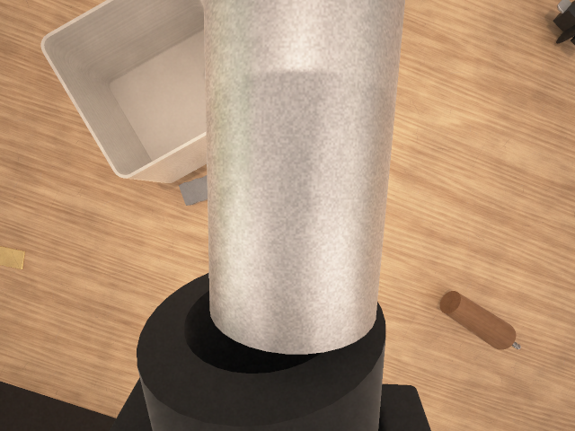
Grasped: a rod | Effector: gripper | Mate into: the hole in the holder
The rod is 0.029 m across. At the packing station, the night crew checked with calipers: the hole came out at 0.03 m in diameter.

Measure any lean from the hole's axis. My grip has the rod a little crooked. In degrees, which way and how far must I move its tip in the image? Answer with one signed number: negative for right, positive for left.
-4°
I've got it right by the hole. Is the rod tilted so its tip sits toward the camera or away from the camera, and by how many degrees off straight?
Tip toward the camera, 6°
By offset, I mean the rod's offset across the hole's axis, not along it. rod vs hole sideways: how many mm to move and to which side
5.1 mm, left
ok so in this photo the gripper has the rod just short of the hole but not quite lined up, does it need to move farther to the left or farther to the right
farther to the left
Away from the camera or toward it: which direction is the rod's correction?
Away from the camera.
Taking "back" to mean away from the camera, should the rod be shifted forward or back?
back
